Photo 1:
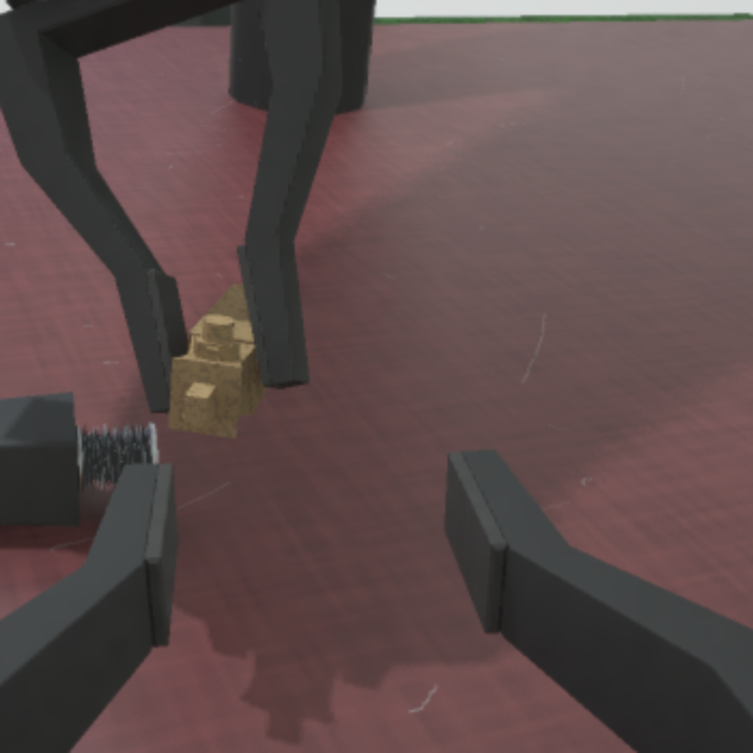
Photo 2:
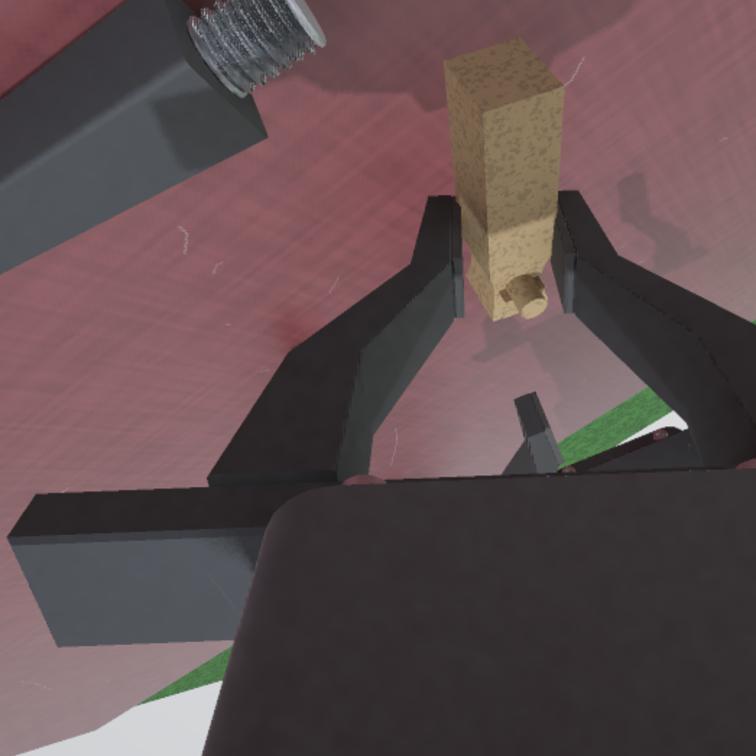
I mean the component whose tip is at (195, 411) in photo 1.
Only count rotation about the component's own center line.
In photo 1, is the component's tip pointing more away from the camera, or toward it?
toward
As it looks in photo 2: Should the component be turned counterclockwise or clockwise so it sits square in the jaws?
clockwise
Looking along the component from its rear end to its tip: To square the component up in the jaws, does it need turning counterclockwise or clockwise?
clockwise
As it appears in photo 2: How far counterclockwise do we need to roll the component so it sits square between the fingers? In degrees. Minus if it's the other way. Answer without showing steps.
-22
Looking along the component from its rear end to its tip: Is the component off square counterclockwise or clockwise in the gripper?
counterclockwise
